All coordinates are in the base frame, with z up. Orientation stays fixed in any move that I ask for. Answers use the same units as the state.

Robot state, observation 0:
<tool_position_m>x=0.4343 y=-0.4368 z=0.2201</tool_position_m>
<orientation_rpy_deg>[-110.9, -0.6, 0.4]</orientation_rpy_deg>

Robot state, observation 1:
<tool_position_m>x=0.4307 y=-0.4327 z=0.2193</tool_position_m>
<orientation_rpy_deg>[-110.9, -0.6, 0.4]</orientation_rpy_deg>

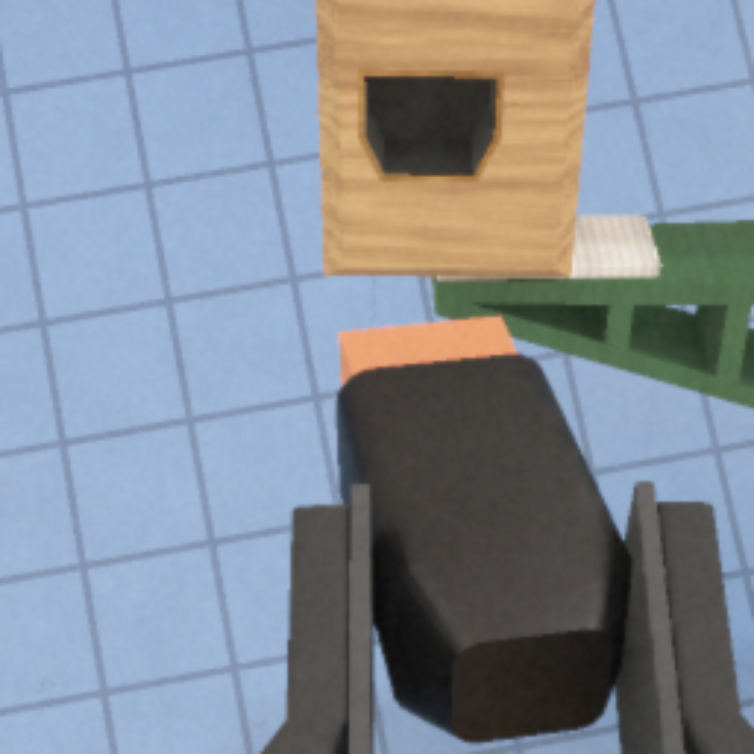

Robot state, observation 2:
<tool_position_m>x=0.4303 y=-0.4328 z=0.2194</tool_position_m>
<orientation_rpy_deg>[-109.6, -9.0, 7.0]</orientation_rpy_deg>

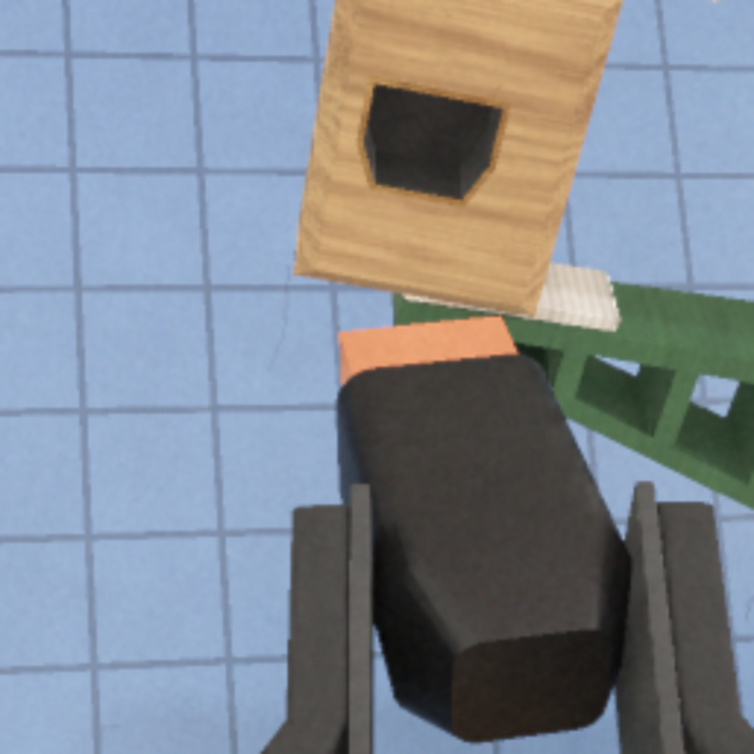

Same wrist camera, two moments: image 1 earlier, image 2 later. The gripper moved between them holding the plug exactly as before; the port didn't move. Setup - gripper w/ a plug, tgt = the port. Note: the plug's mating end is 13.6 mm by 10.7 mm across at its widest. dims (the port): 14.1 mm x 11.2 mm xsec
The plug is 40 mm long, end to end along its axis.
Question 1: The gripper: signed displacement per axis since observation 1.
x=-0.0004 y=-0.0001 z=0.0001
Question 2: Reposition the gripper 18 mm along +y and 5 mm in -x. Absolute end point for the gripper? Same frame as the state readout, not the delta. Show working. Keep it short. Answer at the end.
Now at x=0.4303 y=-0.4328 z=0.2194
Move by x=-0.0050 y=0.0180 z=0.0000
x: 0.4303 - 0.0050 = 0.4253
y: -0.4328 + 0.0180 = -0.4148
z: 0.2194 + 0.0000 = 0.2194
So: x=0.4253 y=-0.4148 z=0.2194
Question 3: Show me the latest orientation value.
[-109.6, -9.0, 7.0]
